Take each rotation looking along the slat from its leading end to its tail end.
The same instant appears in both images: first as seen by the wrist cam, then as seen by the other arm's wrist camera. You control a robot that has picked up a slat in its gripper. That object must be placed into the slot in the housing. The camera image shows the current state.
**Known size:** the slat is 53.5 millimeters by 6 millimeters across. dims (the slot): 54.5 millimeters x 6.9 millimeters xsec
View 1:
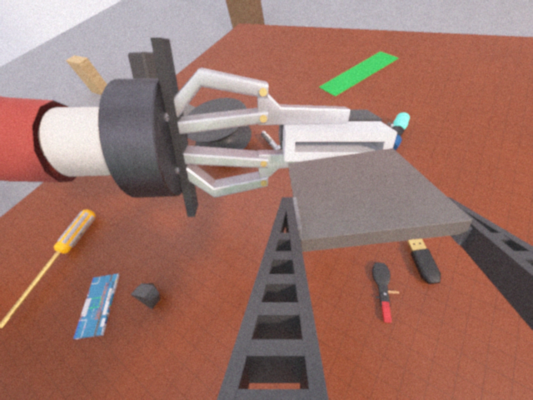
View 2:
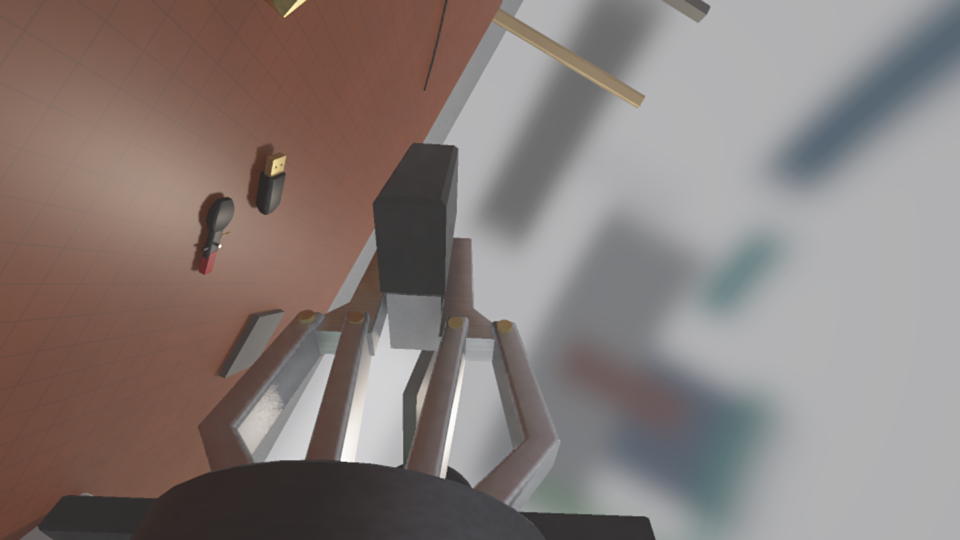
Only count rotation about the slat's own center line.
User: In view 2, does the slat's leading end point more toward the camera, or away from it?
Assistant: toward
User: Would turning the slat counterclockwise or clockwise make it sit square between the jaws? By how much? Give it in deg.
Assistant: 9° counterclockwise
